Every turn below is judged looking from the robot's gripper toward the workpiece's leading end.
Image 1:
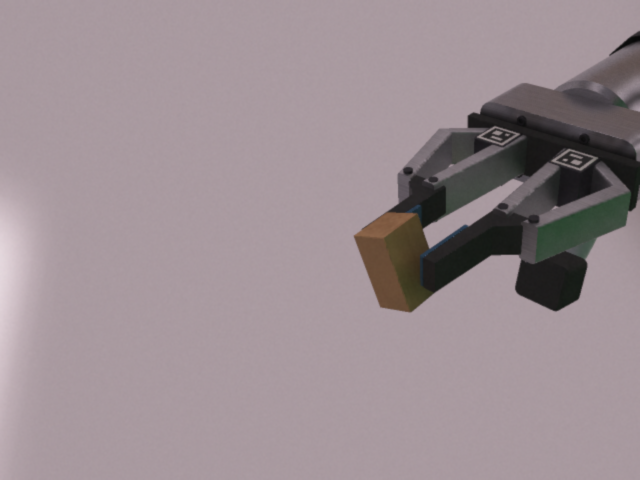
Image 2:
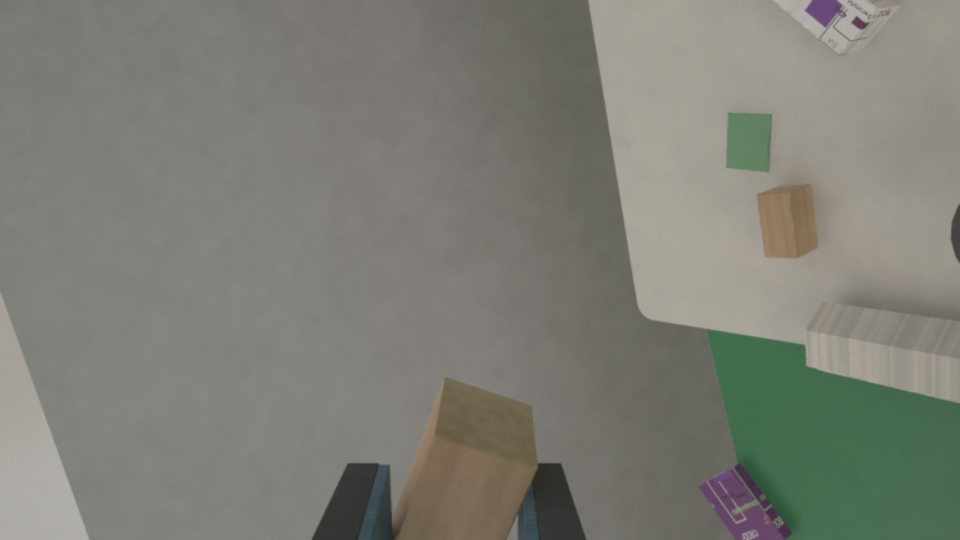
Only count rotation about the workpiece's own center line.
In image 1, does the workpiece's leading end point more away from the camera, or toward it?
Toward
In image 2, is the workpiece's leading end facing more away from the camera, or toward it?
Away
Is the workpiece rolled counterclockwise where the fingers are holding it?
No
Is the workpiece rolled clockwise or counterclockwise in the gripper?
Clockwise
